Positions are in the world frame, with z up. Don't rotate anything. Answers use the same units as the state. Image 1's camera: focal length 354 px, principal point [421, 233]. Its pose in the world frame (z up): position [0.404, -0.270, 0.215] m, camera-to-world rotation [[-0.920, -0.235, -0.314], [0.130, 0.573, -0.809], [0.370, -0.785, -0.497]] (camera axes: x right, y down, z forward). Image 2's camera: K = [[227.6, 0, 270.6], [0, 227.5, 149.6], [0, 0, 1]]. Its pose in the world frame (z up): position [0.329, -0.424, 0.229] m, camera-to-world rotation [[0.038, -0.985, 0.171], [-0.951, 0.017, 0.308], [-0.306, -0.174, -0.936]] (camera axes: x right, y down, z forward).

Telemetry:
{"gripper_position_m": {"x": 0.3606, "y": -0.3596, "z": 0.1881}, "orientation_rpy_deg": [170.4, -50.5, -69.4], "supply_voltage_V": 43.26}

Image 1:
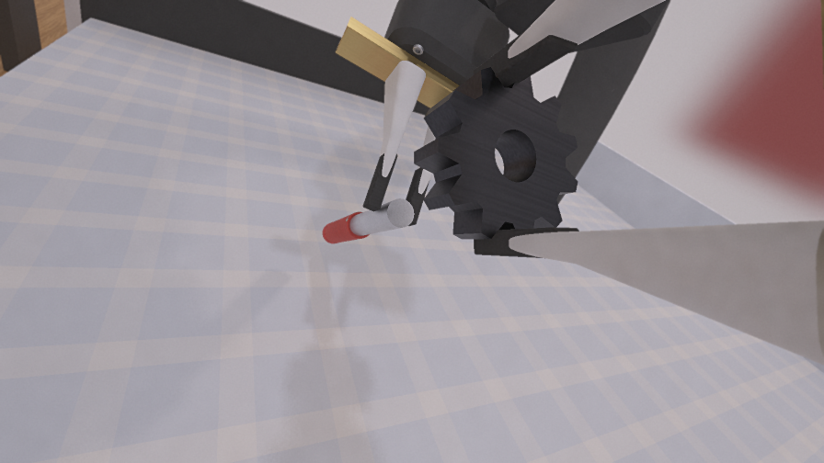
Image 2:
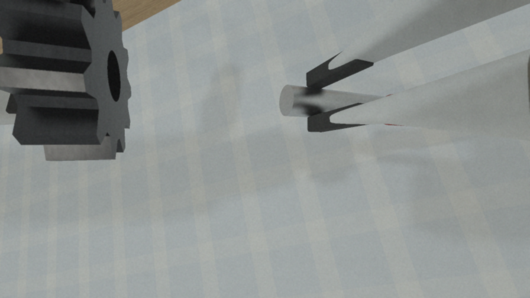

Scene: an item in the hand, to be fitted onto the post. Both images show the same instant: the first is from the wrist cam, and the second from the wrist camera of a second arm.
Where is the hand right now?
{"x": 0.3606, "y": -0.3596, "z": 0.1881}

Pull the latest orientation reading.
[170.4, -50.5, -69.4]
